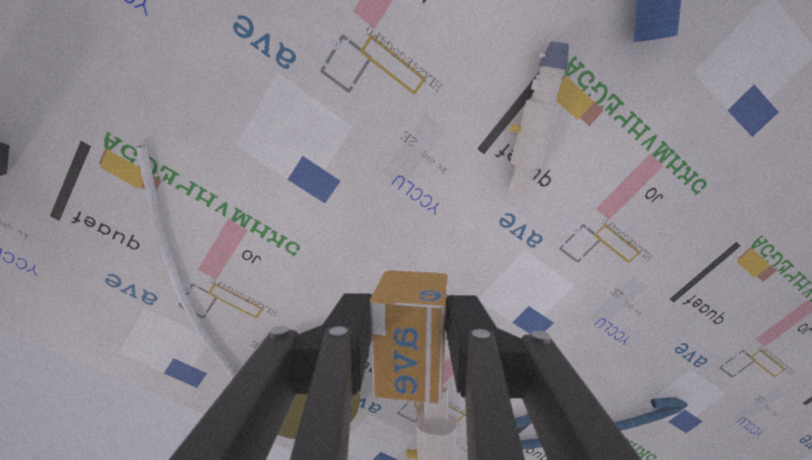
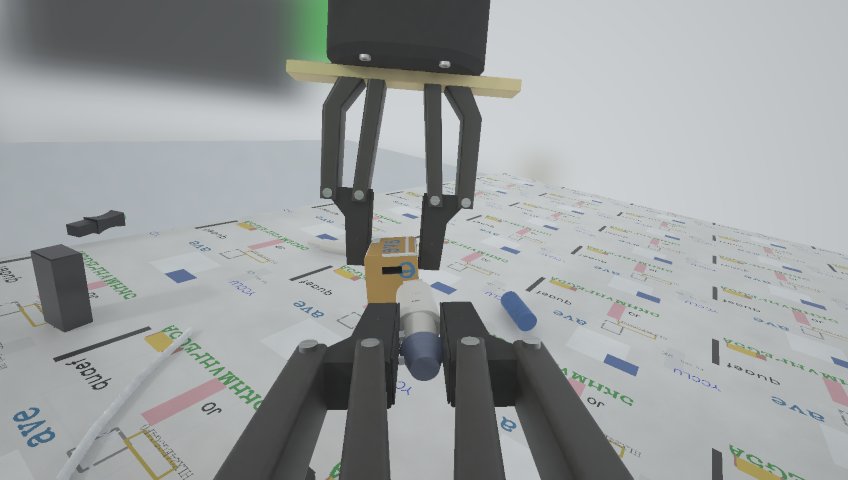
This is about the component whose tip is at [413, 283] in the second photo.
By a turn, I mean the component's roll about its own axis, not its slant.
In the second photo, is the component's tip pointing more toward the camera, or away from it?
Away
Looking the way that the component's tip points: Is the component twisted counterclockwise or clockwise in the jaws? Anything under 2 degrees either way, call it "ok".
Counterclockwise
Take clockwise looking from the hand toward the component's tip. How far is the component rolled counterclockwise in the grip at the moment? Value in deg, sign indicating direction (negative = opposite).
6
